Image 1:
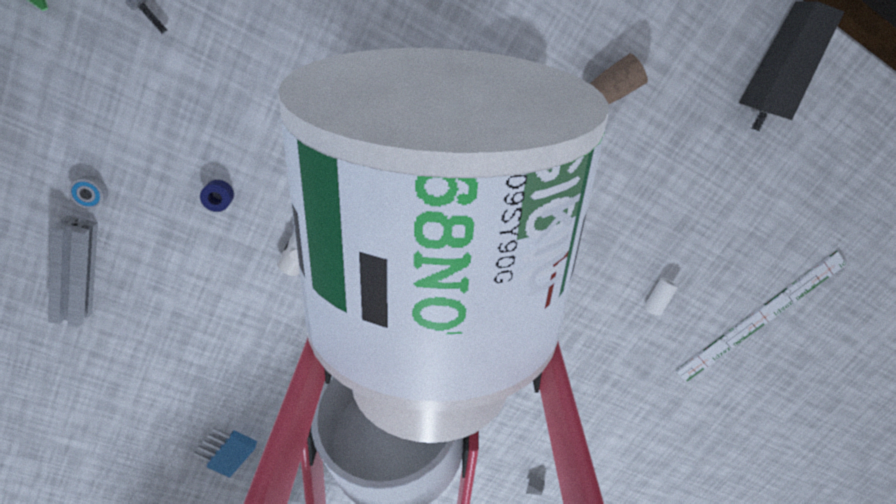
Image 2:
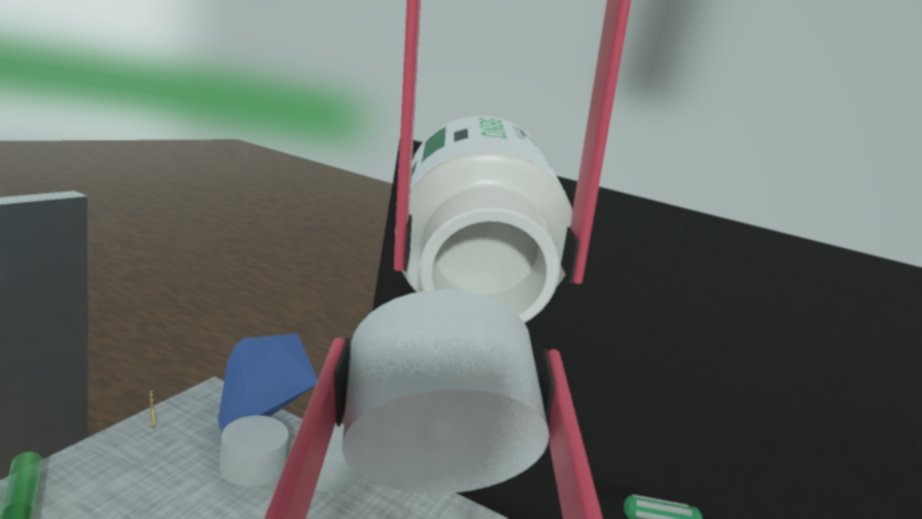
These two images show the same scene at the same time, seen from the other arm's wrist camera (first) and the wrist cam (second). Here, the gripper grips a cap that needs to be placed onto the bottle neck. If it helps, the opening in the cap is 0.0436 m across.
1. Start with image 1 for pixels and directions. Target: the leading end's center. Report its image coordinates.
x=386, y=409
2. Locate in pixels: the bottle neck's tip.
x=430, y=378
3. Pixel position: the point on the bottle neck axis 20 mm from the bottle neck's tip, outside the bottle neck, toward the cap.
x=428, y=426
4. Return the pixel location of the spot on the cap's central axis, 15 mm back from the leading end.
x=392, y=428
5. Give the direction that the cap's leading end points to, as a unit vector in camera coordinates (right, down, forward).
[-0.04, -0.64, -0.77]
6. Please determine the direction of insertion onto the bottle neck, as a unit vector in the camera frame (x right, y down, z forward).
[0.05, -0.83, -0.55]
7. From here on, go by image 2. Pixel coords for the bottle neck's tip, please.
x=489, y=274
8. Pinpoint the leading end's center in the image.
x=441, y=350
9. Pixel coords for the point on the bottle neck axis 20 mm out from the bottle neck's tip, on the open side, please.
x=493, y=308
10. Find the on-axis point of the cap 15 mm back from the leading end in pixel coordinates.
x=443, y=398
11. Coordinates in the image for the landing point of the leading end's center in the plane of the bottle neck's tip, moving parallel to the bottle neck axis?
x=443, y=301
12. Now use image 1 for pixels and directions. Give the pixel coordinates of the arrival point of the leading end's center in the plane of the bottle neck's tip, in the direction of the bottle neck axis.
x=385, y=349
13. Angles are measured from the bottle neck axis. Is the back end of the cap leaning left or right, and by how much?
Right, 6°
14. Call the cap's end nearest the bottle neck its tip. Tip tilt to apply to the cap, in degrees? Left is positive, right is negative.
-6°
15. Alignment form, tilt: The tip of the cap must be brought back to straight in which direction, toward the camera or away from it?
The tip must be brought back 17° away from the camera.
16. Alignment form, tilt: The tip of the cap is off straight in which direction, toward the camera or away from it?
The tip is off straight by 17° toward the camera.
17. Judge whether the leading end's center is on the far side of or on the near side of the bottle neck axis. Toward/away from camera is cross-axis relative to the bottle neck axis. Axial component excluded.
Far side
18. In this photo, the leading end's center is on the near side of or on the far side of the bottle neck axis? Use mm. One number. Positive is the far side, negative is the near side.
11.2
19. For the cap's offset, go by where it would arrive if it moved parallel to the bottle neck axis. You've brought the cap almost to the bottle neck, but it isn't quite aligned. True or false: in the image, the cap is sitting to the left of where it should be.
True
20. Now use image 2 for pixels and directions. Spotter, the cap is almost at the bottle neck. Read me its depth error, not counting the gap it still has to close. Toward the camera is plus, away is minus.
-8.7 mm
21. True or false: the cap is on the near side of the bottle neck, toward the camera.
False
